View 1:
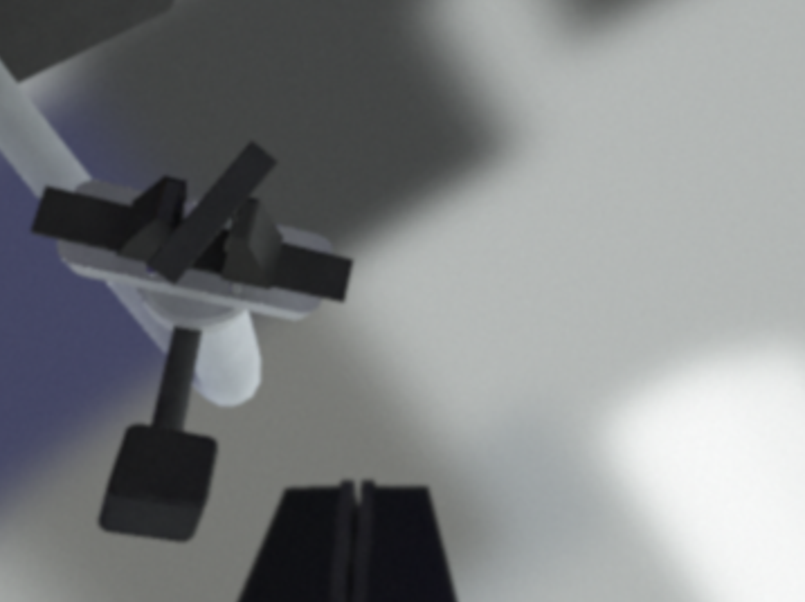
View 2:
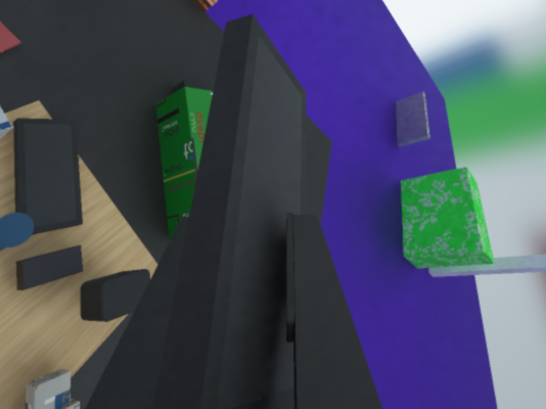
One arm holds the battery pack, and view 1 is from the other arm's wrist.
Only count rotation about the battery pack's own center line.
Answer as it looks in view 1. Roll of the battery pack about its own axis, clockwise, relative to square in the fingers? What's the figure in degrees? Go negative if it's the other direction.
25
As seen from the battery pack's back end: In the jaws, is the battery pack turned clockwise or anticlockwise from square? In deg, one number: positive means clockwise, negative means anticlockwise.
-25
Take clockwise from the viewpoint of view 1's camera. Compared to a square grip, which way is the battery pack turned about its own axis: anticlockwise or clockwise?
clockwise
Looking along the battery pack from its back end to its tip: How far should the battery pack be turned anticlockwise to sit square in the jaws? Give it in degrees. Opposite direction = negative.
-25
